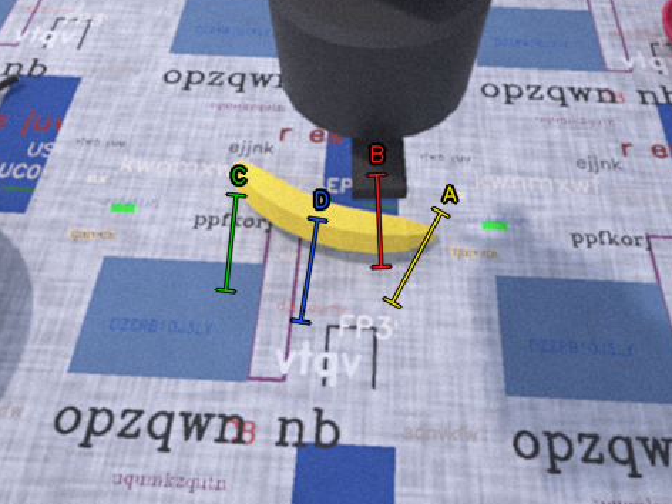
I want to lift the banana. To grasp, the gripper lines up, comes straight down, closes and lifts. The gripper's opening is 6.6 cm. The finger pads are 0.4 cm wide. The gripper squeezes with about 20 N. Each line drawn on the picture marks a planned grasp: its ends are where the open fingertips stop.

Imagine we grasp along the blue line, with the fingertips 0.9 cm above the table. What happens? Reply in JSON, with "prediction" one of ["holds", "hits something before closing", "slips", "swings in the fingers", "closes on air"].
{"prediction": "hits something before closing"}
